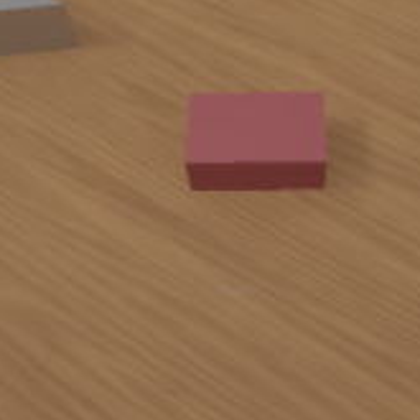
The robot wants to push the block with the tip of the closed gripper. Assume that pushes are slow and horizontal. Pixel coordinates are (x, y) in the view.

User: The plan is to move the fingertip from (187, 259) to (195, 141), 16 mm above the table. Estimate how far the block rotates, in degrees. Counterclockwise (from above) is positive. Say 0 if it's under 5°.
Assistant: -26
